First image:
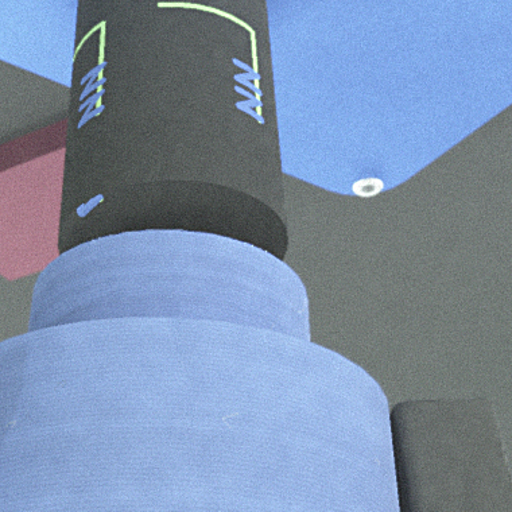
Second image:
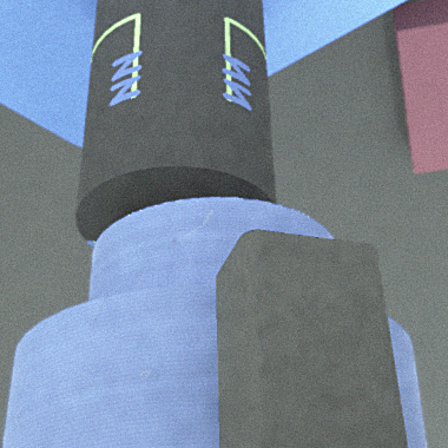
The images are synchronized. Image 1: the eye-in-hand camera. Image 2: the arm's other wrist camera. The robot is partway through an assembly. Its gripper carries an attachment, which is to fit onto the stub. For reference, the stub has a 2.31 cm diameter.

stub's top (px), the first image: [173, 247]
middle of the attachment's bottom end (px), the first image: [170, 302]
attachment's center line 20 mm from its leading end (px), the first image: [162, 503]
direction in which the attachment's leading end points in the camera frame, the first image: [0.01, -0.77, 0.63]
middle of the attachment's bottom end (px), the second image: [215, 256]
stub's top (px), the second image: [177, 222]
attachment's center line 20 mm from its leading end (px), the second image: [216, 437]
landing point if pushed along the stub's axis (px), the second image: [215, 228]
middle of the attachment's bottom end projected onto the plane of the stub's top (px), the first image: [170, 271]
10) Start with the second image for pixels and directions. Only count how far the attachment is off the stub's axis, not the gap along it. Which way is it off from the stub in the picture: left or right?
Right
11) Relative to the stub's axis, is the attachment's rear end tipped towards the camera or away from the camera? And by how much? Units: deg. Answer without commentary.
away, 2°
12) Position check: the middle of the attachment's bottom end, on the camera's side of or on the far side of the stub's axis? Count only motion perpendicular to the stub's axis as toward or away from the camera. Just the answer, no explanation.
far side
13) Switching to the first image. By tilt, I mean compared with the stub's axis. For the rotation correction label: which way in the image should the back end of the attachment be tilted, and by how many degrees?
Right, 2°
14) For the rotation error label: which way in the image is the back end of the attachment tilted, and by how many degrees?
Left, 2°
